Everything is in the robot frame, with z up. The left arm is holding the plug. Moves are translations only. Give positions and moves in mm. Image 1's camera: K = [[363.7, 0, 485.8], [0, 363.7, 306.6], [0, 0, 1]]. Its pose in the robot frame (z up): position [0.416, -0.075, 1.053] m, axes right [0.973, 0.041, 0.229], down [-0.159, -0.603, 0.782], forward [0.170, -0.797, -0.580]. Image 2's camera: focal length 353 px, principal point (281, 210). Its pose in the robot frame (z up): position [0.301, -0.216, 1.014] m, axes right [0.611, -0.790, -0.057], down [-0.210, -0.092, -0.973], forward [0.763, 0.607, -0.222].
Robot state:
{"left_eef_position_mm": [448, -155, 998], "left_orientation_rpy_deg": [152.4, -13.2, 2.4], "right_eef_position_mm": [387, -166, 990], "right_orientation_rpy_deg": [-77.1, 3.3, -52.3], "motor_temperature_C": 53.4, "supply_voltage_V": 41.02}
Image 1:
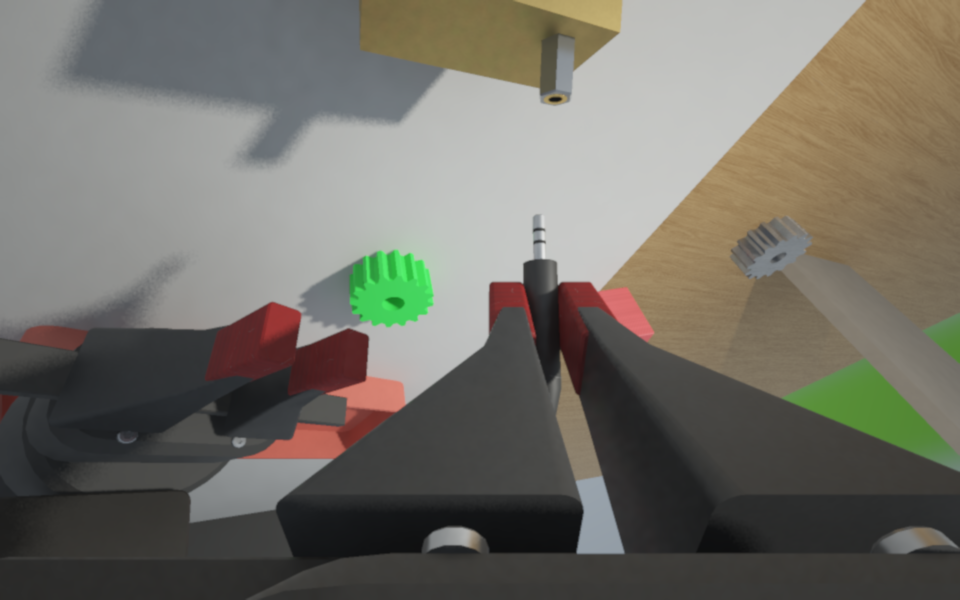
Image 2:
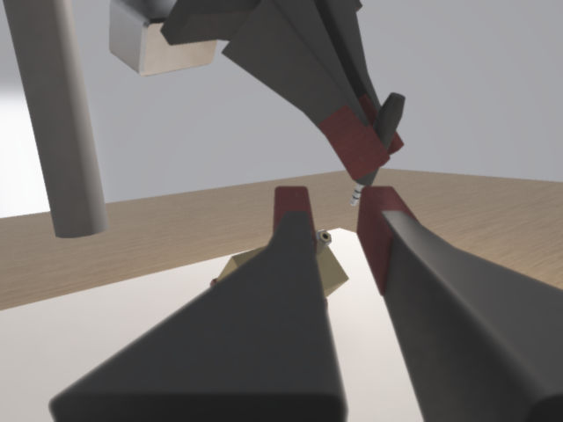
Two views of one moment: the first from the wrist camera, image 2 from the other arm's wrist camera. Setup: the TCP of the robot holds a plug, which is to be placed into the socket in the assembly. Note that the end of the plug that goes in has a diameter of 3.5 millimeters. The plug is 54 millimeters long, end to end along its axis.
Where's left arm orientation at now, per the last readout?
[152.4, -13.2, 2.4]

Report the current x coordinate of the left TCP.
448 mm
